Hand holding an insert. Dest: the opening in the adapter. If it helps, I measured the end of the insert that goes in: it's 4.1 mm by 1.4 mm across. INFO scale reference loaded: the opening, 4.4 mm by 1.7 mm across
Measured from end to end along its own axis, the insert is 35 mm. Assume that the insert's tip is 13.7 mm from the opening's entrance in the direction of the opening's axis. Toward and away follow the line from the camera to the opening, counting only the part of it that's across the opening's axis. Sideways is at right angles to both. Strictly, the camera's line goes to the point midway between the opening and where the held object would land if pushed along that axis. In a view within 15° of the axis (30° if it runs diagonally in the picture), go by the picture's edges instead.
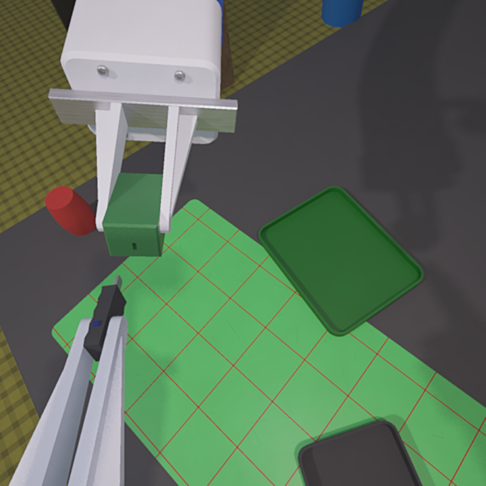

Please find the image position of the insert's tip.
(119, 277)

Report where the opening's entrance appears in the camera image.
(134, 246)

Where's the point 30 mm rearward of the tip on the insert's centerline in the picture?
(100, 341)

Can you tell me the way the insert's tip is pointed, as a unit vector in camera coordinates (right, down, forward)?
[-0.04, -0.67, 0.74]

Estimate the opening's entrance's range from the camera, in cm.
16.0 cm

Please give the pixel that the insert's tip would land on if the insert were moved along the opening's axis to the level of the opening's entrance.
(125, 252)

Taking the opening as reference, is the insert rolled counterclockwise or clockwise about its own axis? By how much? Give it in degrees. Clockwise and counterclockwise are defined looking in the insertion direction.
Unclear from this view: somewhere between 7° clockwise and 30° counterclockwise. I'd look again from closer, or from another side.

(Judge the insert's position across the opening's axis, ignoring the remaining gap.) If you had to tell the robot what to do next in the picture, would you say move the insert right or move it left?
I'd say move it right.

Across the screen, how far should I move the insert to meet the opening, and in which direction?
3 mm to the right

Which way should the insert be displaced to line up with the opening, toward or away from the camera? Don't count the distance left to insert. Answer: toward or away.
toward

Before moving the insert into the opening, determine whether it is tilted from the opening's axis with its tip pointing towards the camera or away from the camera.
away

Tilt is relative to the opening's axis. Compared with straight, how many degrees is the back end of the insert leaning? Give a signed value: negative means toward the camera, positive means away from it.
-3°

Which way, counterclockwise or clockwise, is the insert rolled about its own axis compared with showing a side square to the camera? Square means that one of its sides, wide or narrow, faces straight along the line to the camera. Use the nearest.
counterclockwise

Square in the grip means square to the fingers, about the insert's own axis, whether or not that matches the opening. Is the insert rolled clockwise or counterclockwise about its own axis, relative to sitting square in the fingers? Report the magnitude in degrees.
Unclear from this view: probably between 18° clockwise and 18° counterclockwise. I'd look again from closer, or from another side.

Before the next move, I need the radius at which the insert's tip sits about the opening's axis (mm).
6 mm
